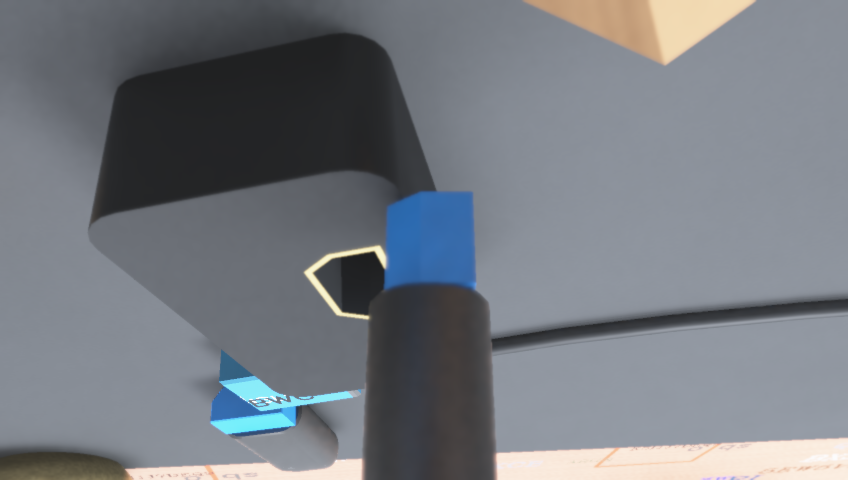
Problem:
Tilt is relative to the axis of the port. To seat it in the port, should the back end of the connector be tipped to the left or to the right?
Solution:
right
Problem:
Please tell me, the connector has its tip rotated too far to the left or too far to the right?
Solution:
Too far to the right.
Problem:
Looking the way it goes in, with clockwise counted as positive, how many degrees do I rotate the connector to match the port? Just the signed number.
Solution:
-11
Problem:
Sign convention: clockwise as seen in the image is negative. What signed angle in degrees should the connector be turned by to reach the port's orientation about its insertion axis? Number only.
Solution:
11
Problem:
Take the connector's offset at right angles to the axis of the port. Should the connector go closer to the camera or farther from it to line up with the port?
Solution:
Farther
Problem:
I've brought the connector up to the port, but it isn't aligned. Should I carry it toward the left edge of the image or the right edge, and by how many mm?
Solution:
The left edge, 7.7 mm
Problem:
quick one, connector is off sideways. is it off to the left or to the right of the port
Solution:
to the right
